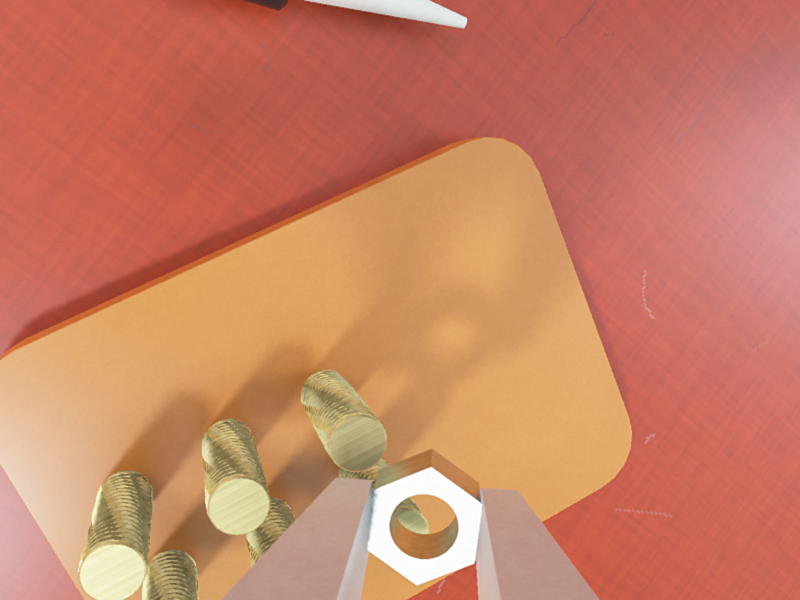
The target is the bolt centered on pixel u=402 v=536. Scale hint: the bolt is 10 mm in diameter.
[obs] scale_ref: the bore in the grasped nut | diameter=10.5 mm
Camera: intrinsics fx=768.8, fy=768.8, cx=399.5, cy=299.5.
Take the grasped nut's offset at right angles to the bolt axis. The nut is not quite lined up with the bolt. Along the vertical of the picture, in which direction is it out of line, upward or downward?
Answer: Upward
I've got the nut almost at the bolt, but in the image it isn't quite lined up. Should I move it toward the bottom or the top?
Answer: bottom
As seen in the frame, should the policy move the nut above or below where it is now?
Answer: Below
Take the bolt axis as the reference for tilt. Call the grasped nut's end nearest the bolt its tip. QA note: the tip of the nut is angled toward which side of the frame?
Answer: Right
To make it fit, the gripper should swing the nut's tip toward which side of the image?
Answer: Left
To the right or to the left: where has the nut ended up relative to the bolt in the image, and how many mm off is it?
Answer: To the right, 2 mm
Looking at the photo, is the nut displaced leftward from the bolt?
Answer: No
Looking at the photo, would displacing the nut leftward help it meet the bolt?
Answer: Yes
